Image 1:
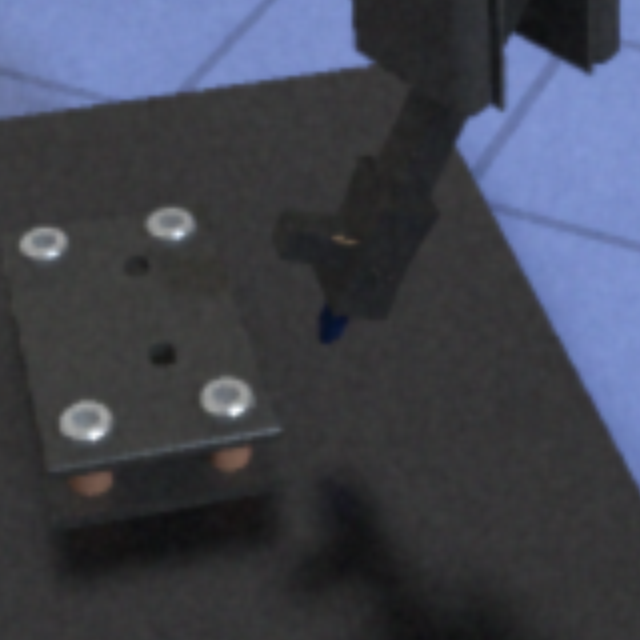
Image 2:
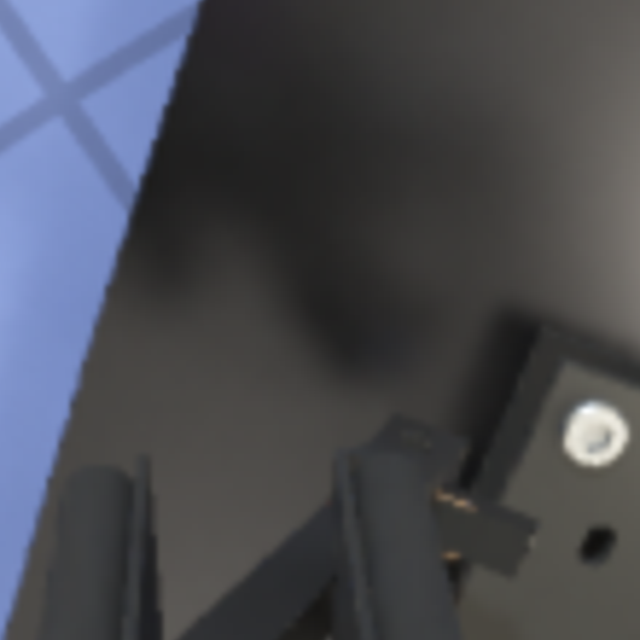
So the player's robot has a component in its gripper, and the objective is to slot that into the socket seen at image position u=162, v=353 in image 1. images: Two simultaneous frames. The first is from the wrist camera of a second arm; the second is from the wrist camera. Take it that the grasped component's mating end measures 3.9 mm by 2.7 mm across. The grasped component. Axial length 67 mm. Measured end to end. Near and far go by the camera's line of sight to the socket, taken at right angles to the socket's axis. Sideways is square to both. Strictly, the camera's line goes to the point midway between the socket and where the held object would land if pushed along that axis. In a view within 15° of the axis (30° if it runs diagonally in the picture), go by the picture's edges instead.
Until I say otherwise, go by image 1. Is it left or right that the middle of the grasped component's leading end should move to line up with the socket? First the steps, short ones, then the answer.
Tip at (323, 339), socket at (162, 353)
Gap along the axis ≈ 1.4 mm
Pushed straight in, it lands at (323, 348)
Its miss has a component of 161.1 px right
Scale that way ≈ 8.11 px/mm
Offset = 161.1 / 8.11 = 19.9 mm
Answer: left
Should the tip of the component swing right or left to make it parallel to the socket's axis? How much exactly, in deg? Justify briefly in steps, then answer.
Tip at (323, 339)
30 mm back along its center line: (417, 148)
If it were straight, that would be at (321, 140)
The difference has a component of 96.5 px right
At about 8.63 px/mm, that's 96.5 / 8.63 = 11.2 mm
Its rear end leans asin(11.2 / 30) = 22° that way, so its tip points left
Answer: 22 degrees right
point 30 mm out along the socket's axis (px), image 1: (149, 156)
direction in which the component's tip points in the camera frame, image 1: [-0.36, 0.80, 0.48]
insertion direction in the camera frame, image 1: [0.02, 0.83, 0.55]
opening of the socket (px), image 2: (597, 546)
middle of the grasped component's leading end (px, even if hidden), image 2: (433, 457)
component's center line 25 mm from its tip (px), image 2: (366, 527)
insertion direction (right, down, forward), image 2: [-0.04, -0.54, 0.84]
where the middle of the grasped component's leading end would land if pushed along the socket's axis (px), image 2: (431, 452)
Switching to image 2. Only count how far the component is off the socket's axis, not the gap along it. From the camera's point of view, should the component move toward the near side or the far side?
Toward the far side.
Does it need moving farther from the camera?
Yes.
